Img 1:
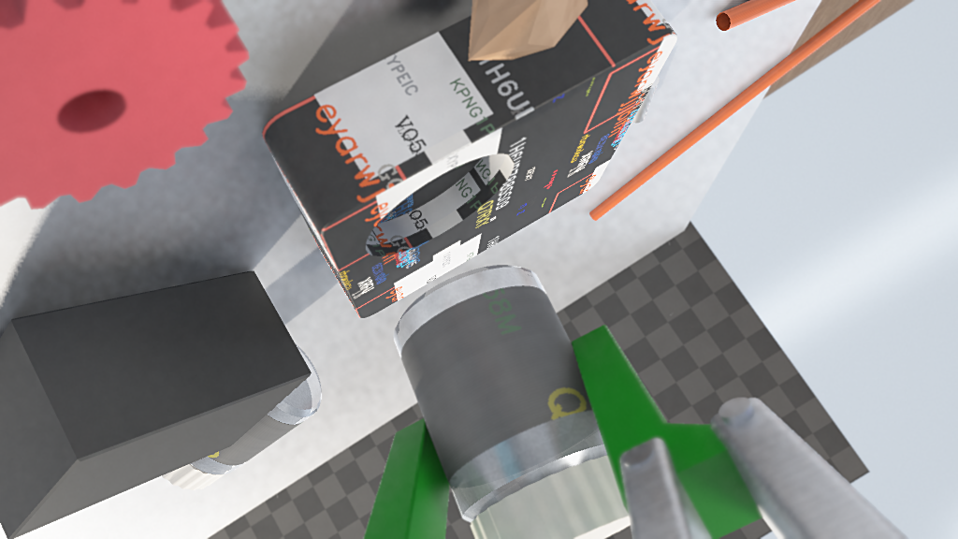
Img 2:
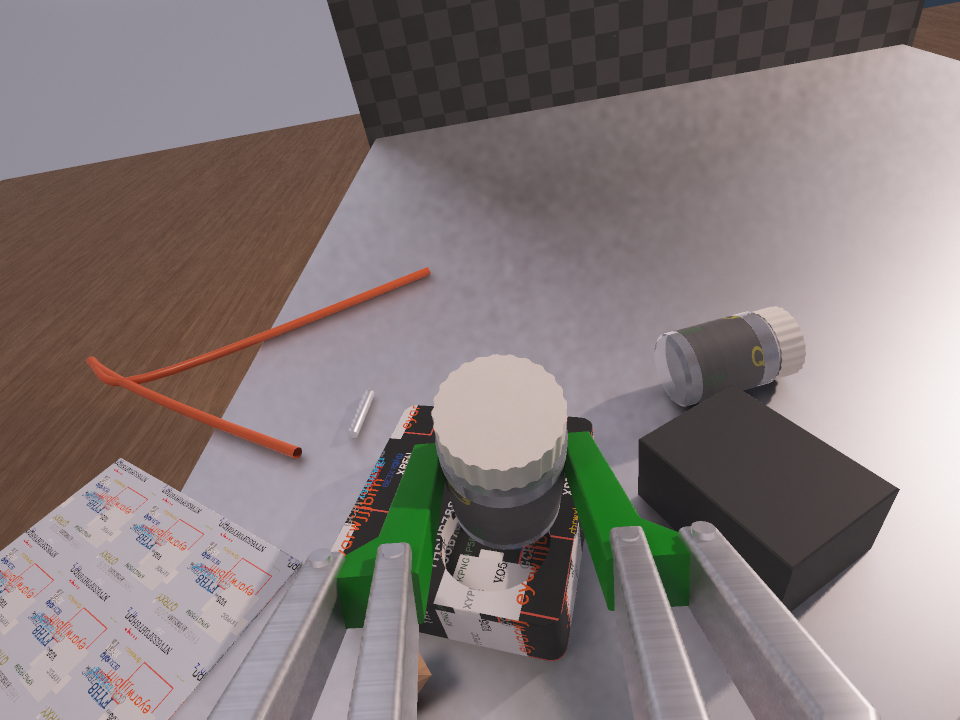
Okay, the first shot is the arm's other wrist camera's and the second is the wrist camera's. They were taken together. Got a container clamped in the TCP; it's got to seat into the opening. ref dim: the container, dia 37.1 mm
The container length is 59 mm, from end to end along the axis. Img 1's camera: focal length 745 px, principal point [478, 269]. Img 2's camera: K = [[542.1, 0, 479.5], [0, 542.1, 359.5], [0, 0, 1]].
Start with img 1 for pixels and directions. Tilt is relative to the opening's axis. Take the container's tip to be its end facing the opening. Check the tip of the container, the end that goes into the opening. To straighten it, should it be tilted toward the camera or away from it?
Toward the camera
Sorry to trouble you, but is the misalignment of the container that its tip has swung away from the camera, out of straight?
Yes
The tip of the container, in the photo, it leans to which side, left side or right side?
right
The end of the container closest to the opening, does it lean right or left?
It leans right.
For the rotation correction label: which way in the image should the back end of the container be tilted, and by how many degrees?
Right, 7°
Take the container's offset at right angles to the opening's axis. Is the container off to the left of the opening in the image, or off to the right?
It's off to the left.
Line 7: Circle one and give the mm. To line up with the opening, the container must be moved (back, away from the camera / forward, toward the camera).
Forward, toward the camera, 1 mm
